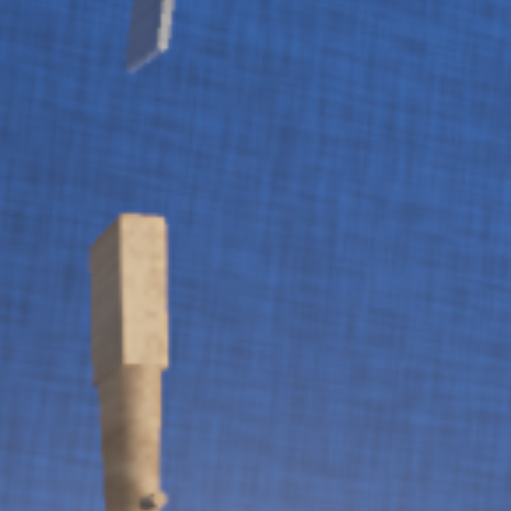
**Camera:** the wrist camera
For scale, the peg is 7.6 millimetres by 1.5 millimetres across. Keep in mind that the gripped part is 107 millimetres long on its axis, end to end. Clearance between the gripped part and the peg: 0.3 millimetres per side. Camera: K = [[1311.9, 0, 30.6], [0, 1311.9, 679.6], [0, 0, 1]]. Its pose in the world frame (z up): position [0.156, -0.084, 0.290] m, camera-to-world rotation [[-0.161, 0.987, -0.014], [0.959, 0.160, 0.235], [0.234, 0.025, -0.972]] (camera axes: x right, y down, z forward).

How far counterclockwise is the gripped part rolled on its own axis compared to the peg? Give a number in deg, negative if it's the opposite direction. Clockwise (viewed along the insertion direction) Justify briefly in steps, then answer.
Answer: Across its leading end, its midline runs from [103, 229] to [148, 232]
Matched to the peg, that would run from [106, 227] to [145, 234]
So it's rolled about 14° counterclockwise
Final answer: 14
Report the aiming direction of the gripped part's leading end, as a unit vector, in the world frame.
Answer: [-0.98, -0.17, -0.04]
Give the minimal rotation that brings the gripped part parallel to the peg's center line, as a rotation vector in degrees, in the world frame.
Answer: [1, -2, -9]
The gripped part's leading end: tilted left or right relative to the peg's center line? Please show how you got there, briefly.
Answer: Leading end at [126, 231]
30 mm back along its center line: [130, 467]
If it were straight, that would be at [97, 461]
The difference has a component of 34.1 px right
At about 7.96 px/mm, that's 34.1 / 7.96 = 4.3 mm
Its tail end leans asin(4.3 / 30) = 8° that way, so its leading end points left
Final answer: left
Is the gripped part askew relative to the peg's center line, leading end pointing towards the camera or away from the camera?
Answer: towards
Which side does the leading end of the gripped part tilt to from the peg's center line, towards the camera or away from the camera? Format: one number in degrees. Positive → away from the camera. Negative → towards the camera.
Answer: -5
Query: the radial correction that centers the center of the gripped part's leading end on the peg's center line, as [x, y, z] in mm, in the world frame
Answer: [0.0, -0.3, -0.1]
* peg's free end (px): [145, 61]
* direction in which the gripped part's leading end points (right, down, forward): [-0.02, -1.00, 0.01]
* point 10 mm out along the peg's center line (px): [136, 135]
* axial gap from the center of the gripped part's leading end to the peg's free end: 22.8 mm
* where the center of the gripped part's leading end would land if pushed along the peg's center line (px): [147, 61]
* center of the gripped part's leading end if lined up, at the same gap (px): [124, 230]
